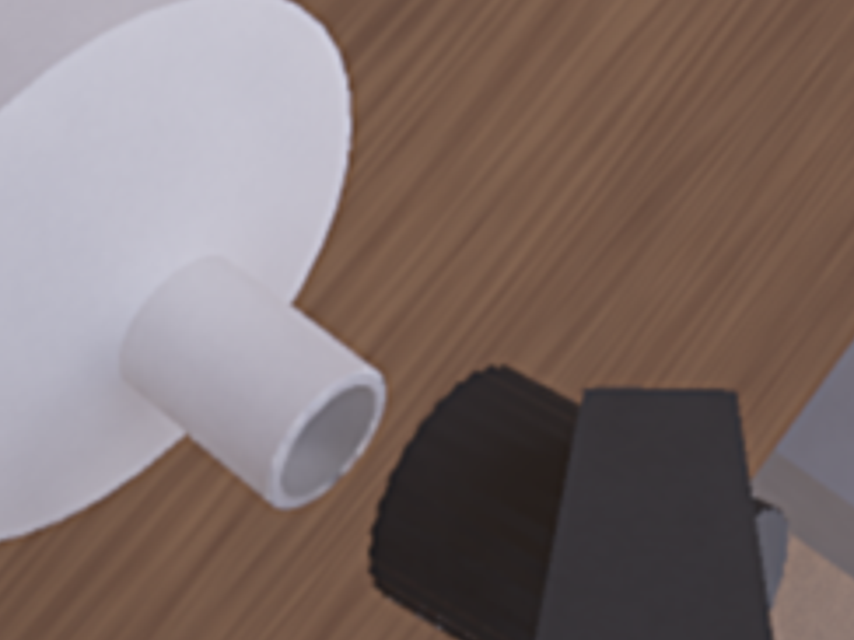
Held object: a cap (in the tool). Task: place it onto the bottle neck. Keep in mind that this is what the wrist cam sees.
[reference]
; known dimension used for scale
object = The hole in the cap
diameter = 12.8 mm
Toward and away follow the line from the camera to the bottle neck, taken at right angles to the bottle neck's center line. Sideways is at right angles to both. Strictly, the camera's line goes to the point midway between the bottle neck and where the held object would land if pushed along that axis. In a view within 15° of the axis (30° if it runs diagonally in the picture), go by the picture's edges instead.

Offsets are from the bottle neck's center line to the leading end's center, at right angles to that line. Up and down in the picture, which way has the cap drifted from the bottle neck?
Up

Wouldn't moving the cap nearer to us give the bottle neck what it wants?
Yes

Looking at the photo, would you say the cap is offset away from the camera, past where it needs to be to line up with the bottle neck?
Yes

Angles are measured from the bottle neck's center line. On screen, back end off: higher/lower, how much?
Higher, 7.4°

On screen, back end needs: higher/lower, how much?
Lower, 7.4°

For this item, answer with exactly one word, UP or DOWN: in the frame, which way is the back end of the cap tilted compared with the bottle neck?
UP
